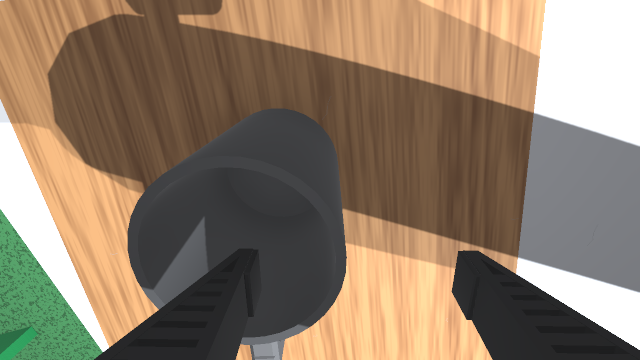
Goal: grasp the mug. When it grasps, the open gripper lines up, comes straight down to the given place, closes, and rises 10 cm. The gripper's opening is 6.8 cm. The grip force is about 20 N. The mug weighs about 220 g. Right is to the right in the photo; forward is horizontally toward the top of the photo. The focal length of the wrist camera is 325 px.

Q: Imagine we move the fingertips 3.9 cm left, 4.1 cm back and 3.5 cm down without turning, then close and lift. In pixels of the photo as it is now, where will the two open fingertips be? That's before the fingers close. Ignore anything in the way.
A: (202, 296) and (338, 297)

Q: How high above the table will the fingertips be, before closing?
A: 6.1 cm

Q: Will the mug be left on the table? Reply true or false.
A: false

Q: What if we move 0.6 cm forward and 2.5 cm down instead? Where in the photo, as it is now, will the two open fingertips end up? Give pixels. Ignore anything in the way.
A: (271, 222) and (434, 223)

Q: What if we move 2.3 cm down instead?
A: (271, 236) and (434, 238)

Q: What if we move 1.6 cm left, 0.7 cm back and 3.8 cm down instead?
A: (242, 233) and (387, 234)

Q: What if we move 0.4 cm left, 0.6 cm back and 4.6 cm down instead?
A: (270, 224) and (409, 225)
